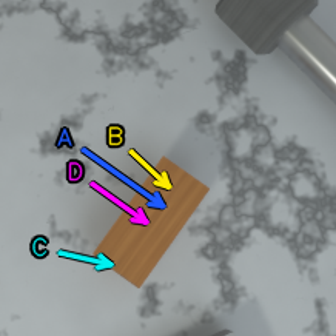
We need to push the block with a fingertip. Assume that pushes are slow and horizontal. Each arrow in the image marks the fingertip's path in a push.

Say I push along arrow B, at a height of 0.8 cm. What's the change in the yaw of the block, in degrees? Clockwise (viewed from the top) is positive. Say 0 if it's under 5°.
30
